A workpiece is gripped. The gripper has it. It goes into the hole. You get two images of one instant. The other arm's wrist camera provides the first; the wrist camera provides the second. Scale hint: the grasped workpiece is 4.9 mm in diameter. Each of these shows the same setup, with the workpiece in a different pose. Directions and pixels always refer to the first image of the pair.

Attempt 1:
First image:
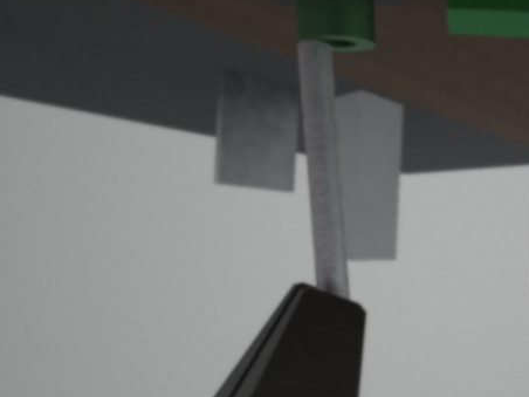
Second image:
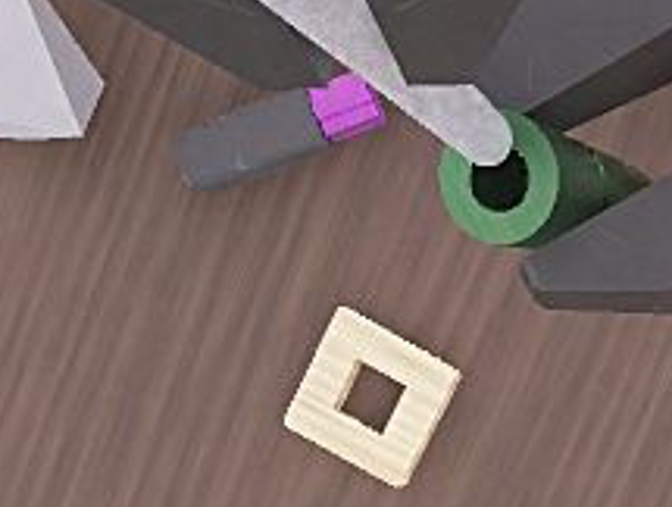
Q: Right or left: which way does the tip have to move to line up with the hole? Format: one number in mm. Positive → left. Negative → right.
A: -3
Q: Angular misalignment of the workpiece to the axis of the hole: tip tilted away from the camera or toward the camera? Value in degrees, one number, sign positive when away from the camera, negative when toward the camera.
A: +11.3

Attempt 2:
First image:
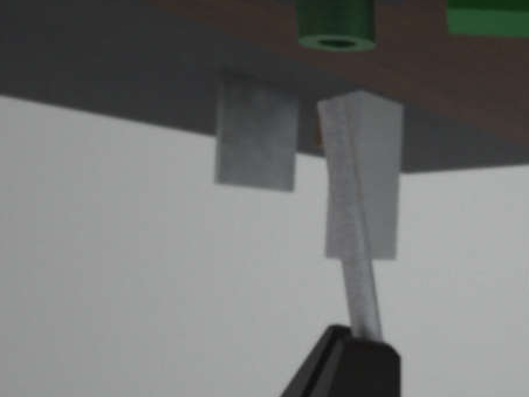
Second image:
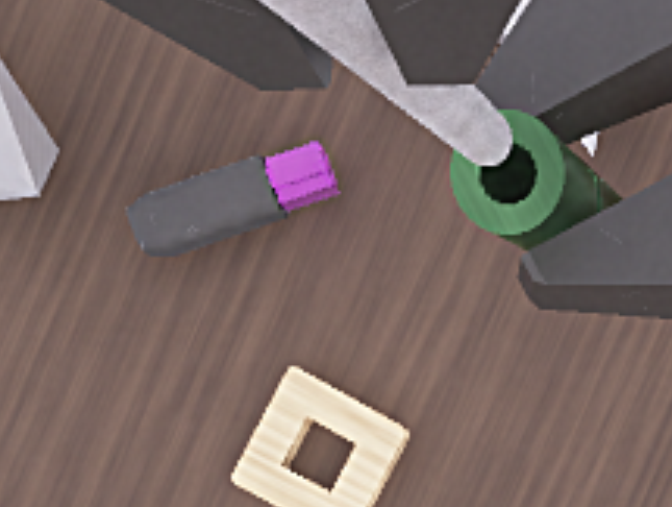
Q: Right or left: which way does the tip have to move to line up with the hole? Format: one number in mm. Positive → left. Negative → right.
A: -1
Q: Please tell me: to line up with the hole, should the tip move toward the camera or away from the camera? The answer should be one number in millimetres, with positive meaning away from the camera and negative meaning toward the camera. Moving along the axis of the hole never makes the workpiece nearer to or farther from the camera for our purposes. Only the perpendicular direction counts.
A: +1
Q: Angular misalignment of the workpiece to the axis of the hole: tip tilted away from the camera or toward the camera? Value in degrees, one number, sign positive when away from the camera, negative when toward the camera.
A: +6.2
